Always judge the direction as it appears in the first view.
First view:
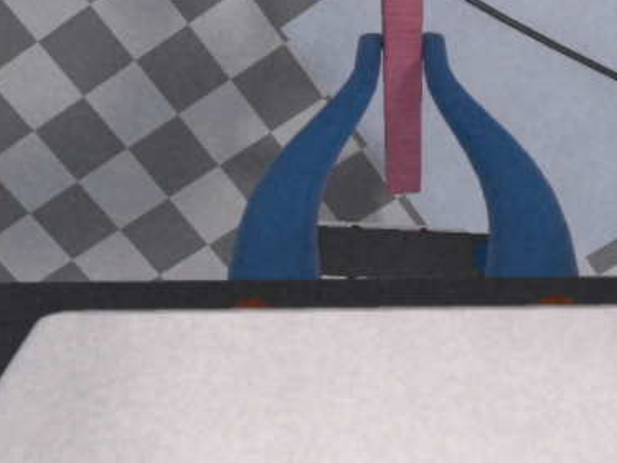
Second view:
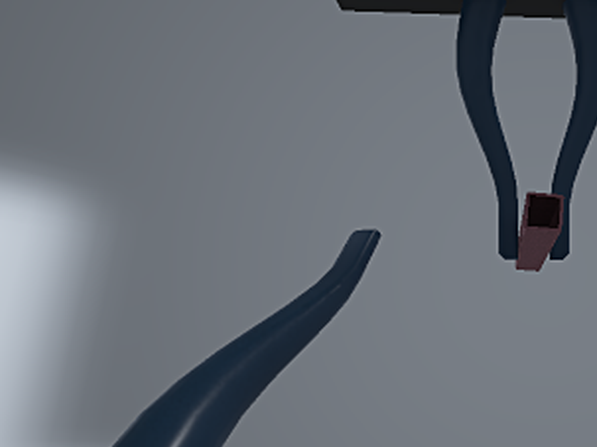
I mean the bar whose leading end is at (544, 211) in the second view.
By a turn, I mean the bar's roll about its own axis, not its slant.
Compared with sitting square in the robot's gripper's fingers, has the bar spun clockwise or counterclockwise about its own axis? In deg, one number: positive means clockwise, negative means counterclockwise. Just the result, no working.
-5
